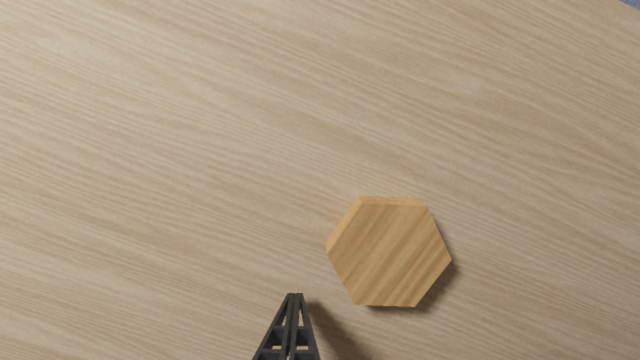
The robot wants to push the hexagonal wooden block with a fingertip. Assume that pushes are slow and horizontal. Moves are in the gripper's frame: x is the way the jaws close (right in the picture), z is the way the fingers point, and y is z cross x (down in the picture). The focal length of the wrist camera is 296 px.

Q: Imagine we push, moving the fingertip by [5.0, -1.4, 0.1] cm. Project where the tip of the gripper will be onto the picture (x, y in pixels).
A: [384, 277]

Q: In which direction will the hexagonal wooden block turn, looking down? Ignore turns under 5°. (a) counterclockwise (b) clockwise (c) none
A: a

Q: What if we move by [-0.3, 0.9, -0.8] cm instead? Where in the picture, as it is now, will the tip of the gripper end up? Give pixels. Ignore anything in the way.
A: [288, 321]

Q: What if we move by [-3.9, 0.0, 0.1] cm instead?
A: [227, 295]

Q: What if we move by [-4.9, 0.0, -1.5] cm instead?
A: [199, 314]
